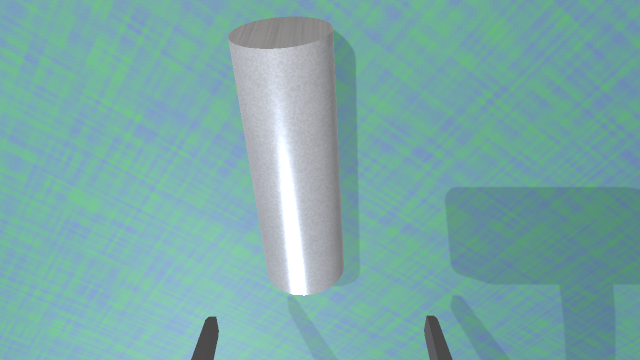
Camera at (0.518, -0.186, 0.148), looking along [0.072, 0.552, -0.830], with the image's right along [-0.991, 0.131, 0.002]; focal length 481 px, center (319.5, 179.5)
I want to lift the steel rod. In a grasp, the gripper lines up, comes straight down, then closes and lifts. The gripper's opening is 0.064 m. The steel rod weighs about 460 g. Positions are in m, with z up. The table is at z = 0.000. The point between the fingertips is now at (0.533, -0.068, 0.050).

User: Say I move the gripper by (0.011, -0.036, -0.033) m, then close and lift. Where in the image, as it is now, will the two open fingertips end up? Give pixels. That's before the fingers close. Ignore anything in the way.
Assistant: (174, 170) and (370, 169)

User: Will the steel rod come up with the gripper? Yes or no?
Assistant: Yes

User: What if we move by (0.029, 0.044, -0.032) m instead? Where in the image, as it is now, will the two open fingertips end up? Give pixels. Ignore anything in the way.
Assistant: (188, 337) and (341, 336)

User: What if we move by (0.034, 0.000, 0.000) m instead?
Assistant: (110, 333) and (314, 332)

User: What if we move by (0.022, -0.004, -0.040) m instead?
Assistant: (175, 235) and (345, 234)
